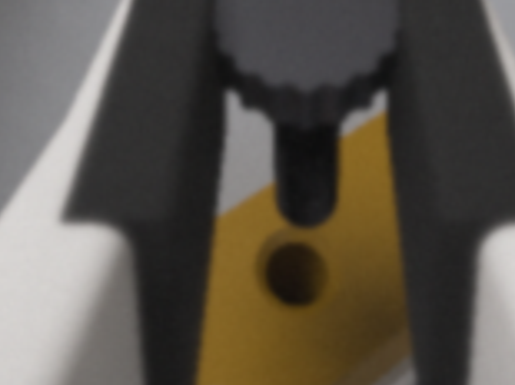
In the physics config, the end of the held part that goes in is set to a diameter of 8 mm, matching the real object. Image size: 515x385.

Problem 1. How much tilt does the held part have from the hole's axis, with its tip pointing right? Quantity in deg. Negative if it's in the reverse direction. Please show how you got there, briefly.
Tip at (306, 200)
30 mm back along its center line: (306, 45)
If it were straight, that would be at (350, 63)
The difference has a component of 47.3 px left
At about 9.87 px/mm, that's 47.3 / 9.87 = 4.8 mm
Its tail end leans asin(4.8 / 30) = 9° that way, so its tip points right
Final answer: 9

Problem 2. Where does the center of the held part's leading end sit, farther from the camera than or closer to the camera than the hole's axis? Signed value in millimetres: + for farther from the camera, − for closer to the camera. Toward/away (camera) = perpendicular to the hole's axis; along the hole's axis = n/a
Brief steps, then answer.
Tip at (306, 200), hole at (298, 269)
Gap along the axis ≈ 20.2 mm
Pushed straight in, it lands at (284, 268)
Its miss has a component of 4.6 px closer to the camera
Scale that way ≈ 7.32 px/mm
Offset = 4.6 / 7.32 = 0.6 mm
Final answer: -0.6

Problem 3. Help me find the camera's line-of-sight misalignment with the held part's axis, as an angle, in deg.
30

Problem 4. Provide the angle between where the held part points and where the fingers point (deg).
71
